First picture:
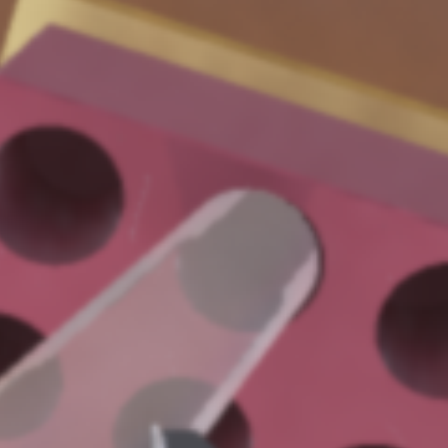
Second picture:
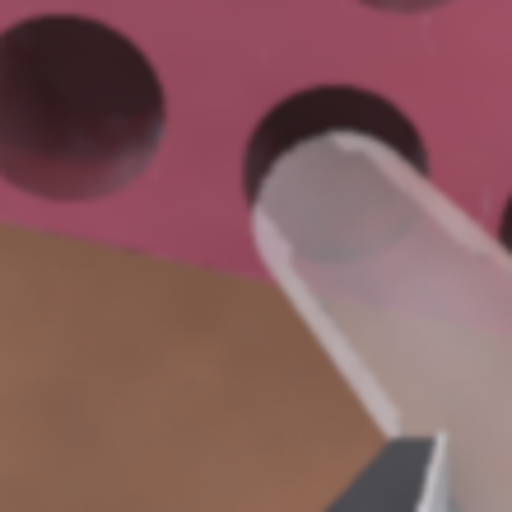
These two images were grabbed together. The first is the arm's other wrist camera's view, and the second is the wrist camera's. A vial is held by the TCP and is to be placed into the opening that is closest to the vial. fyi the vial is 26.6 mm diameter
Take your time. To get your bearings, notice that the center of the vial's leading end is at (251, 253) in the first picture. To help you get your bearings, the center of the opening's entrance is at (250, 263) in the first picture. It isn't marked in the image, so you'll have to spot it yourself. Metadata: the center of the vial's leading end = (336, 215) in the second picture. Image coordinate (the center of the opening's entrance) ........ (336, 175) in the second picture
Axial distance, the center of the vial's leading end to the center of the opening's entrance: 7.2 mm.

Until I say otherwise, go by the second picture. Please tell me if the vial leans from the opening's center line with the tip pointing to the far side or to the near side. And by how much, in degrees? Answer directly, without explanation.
far side, 1°
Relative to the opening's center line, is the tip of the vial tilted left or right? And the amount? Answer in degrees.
left, 14°
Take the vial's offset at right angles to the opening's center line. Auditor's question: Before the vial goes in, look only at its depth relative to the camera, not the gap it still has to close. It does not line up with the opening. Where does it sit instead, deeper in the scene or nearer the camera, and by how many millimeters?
Deeper in the scene, 4.4 mm
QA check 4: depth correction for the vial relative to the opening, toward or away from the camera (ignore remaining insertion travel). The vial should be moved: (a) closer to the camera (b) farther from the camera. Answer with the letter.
a
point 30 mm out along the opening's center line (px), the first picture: (248, 314)
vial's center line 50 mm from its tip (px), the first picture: (172, 338)
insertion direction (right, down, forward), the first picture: [0.16, -0.30, 0.94]
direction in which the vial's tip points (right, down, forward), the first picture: [0.40, -0.28, 0.87]
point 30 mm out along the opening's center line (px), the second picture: (335, 232)
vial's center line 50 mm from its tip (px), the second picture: (430, 319)
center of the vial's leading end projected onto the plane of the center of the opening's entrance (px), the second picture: (337, 201)
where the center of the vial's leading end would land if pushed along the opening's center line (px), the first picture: (251, 243)
